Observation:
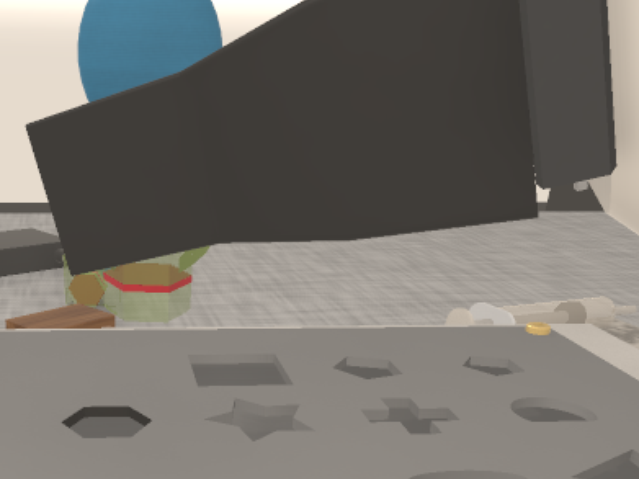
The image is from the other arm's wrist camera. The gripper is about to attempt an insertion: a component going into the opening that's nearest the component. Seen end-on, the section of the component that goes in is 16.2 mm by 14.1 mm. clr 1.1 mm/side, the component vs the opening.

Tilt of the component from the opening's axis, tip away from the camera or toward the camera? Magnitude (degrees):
Away, 3°

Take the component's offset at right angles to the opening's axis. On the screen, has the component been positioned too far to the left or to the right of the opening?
It has been positioned too far to the right.

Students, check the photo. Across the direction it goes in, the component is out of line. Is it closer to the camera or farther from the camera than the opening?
Closer

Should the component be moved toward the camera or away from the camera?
away from the camera

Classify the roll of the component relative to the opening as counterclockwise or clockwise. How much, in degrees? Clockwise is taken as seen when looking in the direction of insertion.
Clockwise, 6°

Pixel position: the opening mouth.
(106, 421)

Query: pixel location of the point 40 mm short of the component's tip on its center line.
(150, 72)

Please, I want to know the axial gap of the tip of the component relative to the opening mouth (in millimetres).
24.5 mm

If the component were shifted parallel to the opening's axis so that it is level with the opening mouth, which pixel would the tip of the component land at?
(147, 429)
